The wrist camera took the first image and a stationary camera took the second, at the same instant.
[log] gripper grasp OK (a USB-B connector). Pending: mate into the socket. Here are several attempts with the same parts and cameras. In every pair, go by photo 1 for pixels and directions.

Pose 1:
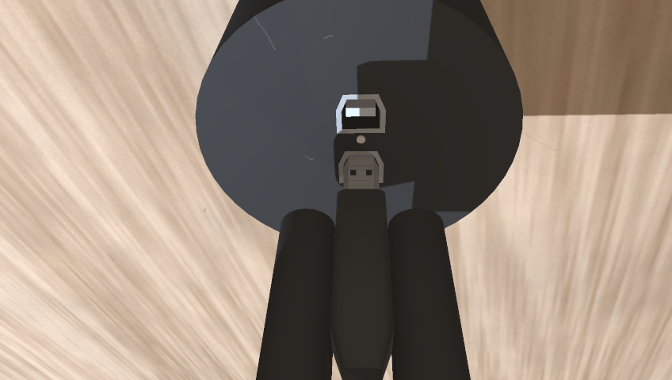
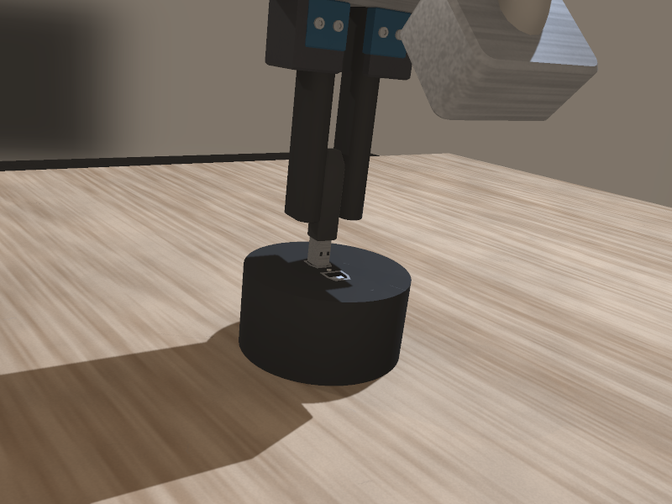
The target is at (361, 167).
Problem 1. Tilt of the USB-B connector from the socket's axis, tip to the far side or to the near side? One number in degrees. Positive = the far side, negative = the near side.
0
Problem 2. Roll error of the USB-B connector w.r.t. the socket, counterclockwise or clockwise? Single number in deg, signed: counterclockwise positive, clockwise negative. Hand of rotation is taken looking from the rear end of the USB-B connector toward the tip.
0
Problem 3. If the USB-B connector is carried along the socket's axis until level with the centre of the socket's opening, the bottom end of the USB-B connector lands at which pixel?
(361, 167)

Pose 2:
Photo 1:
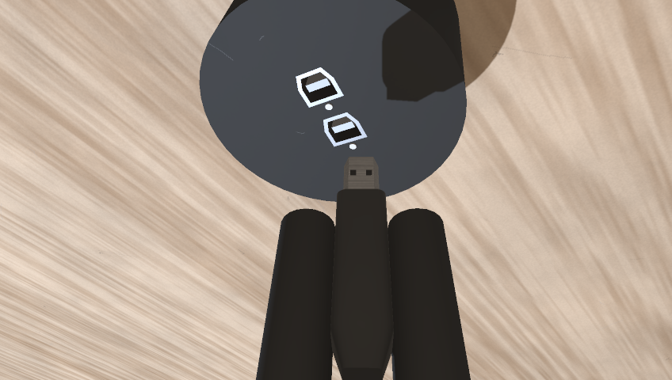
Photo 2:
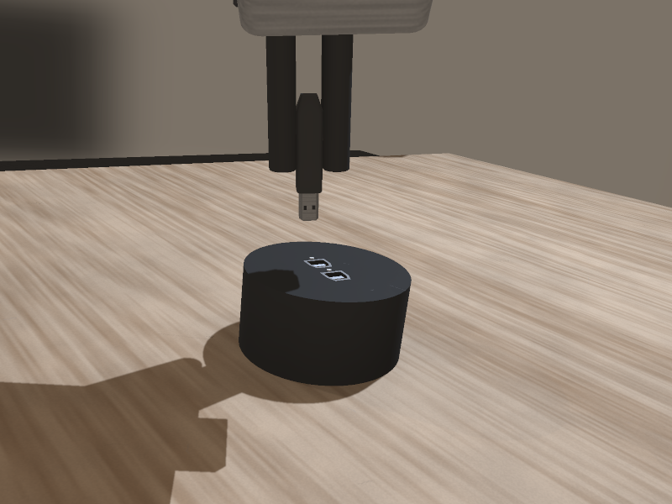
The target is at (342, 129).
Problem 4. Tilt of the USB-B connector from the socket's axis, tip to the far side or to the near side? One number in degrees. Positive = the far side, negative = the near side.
+4
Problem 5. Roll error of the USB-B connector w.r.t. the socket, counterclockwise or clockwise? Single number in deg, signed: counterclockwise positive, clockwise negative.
-24
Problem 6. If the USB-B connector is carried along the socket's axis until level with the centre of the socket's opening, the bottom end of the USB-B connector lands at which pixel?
(368, 110)
